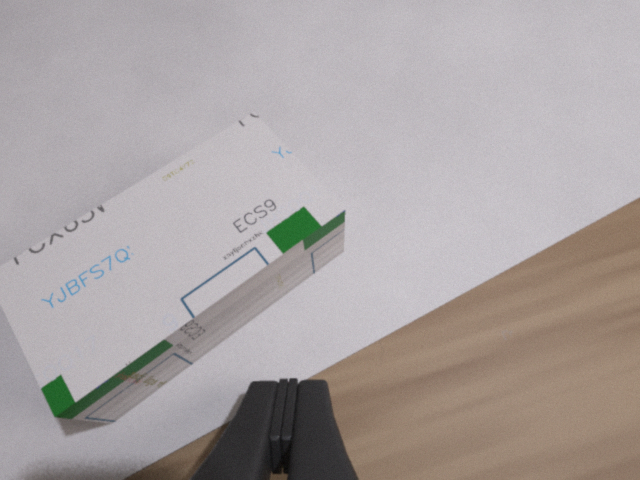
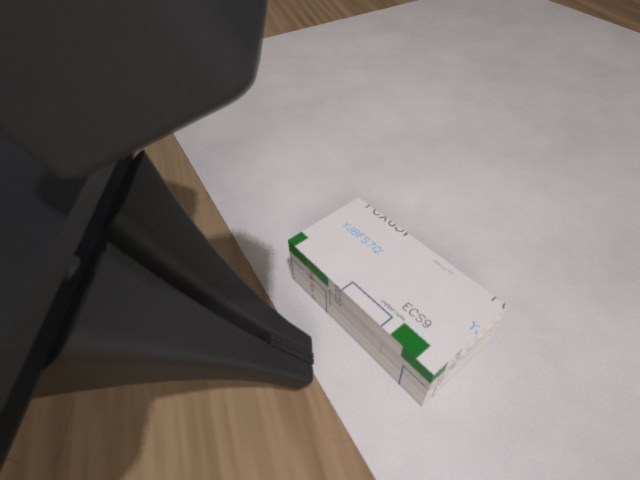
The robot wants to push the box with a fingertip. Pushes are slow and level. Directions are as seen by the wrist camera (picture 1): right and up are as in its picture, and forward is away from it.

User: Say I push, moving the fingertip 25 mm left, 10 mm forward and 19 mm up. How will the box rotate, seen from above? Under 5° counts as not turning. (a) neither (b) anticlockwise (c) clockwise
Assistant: c

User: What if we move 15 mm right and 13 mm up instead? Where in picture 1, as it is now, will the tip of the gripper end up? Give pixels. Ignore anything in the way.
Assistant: [358, 335]
